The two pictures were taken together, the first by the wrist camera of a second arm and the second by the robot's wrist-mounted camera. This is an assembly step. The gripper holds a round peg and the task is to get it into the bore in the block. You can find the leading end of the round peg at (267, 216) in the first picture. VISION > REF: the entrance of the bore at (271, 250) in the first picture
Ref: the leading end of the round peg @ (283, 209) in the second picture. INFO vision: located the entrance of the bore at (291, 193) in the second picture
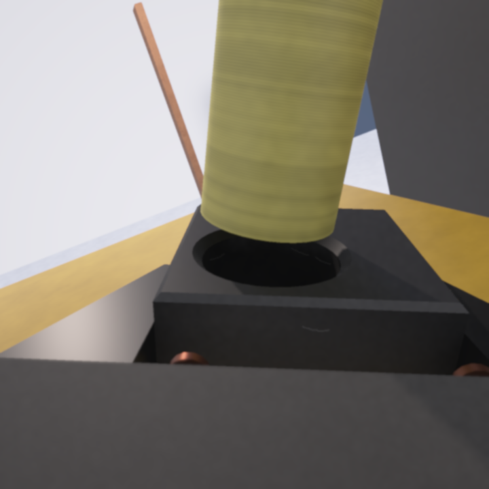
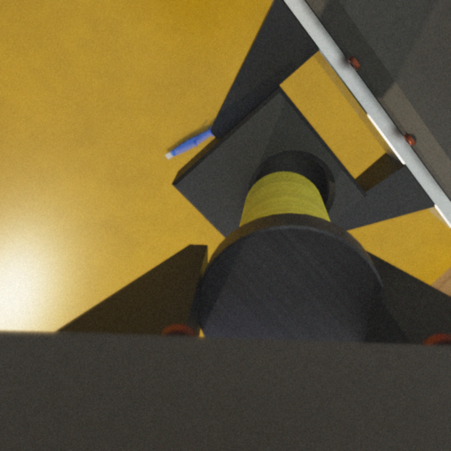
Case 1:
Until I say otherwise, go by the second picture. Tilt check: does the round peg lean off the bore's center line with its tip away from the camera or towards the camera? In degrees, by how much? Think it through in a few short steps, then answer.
If it were straight, the round peg would be seen about 23° from end-on
It's seen about 18° from end-on
Its rear end leans 23 - 18 = 5° towards the camera, so its tip points away from the camera
Final answer: away, 5°
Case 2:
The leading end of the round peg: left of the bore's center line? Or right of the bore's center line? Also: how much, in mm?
left, 4.6 mm
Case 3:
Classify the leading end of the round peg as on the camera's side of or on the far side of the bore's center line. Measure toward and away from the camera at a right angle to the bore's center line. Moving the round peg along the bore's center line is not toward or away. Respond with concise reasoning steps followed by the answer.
The second picture: tip at (283, 209), bore at (291, 193)
The first picture: tip at (267, 216), bore at (271, 250)
Let g be the gap along the axis, d the offset away from the second picture's camera, and s the offset to the right in the second picture
s ≈ -4.6 mm
In the second picture it looks 5.1 mm out along the axis: 0.36 g + 0.93 d + 0.04 s = 5.1
In the first picture it looks 7.6 mm out along the axis: 0.92 g + 0.16 d - 0.36 s = 7.6
Solving: g = 5.9 mm, d = 3.4 mm
Final answer: far side
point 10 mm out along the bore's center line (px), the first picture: (273, 205)
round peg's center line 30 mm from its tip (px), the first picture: (288, 71)
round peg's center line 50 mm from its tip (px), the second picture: (286, 267)
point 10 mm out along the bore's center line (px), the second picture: (294, 202)
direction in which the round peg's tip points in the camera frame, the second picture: [0.10, -0.35, 0.93]
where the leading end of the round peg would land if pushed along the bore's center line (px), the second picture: (282, 204)
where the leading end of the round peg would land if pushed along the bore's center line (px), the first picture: (266, 240)
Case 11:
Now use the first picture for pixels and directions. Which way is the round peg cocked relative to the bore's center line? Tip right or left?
left
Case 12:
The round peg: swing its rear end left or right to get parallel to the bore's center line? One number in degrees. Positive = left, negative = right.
6
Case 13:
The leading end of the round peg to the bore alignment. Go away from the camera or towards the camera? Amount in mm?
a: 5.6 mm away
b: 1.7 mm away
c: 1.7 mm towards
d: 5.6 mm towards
d
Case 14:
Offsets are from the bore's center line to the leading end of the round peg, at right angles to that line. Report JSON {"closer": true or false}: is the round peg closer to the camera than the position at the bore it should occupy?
{"closer": false}
